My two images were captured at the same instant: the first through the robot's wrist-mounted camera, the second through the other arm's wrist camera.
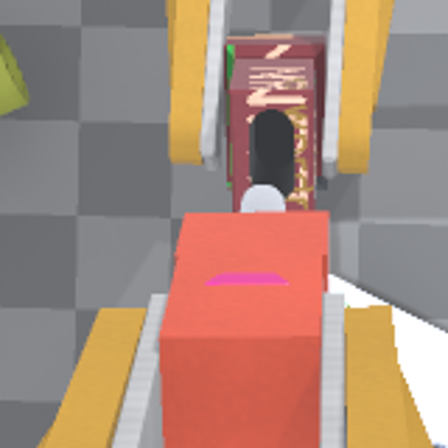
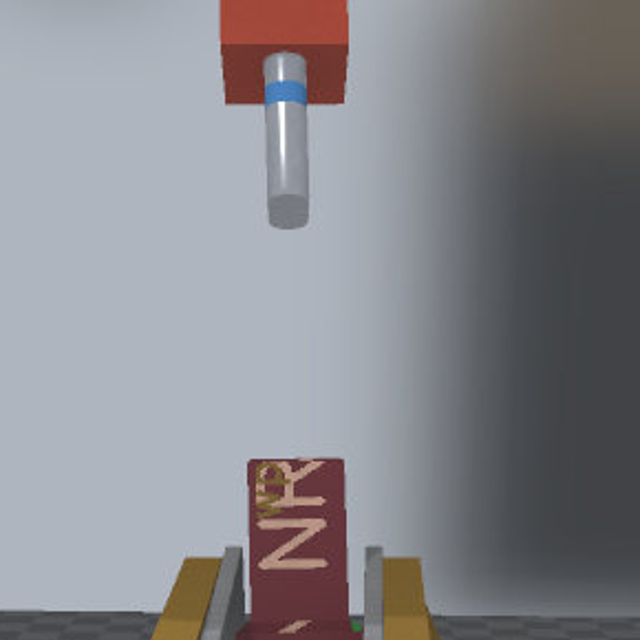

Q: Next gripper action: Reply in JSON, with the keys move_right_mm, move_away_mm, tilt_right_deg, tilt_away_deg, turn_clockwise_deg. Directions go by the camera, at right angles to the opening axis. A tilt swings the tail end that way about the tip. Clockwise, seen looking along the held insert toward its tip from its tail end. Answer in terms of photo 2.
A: {"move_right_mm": 0.0, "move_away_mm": 0.0, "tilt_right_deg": 0, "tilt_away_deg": 0, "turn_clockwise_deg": 0}
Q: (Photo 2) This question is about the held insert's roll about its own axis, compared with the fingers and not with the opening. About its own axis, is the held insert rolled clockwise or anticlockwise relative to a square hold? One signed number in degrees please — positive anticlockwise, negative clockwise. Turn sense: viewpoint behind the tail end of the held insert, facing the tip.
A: 0
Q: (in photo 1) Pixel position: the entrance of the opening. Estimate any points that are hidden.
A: (272, 156)
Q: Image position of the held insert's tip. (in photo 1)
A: (263, 232)
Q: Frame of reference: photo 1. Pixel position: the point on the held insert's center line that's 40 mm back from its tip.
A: (247, 381)
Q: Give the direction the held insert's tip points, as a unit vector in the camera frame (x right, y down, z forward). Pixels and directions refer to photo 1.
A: [0.01, -0.36, 0.93]
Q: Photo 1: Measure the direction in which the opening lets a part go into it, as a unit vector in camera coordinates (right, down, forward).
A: [0.01, -0.36, 0.93]
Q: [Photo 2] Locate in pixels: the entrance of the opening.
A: (295, 473)
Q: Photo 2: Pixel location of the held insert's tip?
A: (288, 212)
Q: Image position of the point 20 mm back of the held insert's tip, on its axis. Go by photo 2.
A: (283, 35)
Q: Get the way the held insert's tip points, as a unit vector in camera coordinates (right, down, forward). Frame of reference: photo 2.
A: [0.03, 0.99, -0.12]
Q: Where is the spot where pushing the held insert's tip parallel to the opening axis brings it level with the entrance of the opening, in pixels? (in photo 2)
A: (295, 473)
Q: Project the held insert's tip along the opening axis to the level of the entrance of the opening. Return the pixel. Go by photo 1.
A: (272, 156)
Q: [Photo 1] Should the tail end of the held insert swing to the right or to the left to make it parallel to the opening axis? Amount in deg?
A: 0°
